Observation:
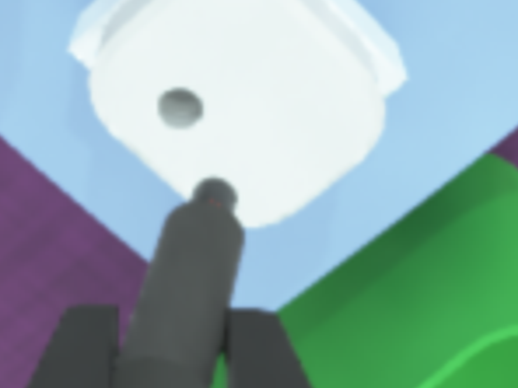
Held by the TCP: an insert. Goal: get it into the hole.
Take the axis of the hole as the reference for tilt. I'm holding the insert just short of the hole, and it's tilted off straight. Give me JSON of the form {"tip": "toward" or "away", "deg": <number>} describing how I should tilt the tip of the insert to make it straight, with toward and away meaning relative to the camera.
{"tip": "away", "deg": 4}
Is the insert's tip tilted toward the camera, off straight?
Yes.
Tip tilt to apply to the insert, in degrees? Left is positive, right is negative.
+8°
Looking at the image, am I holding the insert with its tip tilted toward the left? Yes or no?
No
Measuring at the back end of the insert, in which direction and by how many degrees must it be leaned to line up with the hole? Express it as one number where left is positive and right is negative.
-8°
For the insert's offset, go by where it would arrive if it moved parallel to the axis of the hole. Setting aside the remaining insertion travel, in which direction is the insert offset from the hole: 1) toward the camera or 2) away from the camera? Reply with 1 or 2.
2
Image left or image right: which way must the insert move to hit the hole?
Image left
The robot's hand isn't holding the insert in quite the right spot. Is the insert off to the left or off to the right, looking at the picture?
It's off to the right.
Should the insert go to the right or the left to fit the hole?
It should go to the left.
